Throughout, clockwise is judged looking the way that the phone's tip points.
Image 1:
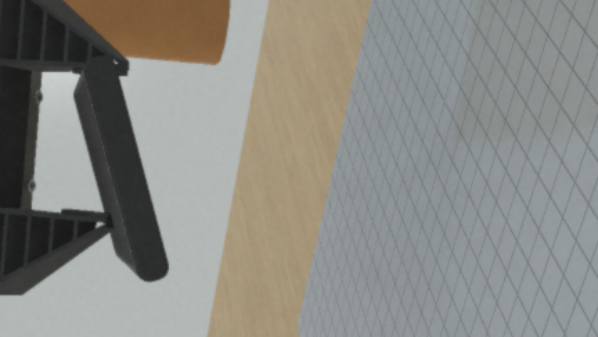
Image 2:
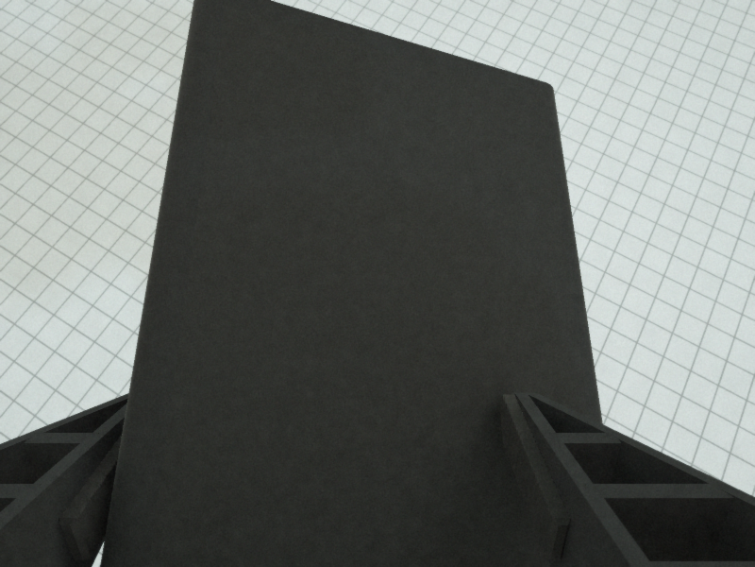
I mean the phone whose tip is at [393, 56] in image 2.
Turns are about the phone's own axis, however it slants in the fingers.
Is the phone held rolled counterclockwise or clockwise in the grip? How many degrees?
Clockwise, 20°

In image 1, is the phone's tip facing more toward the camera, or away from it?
Toward

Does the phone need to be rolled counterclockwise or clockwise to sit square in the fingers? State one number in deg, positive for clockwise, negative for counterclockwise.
-20
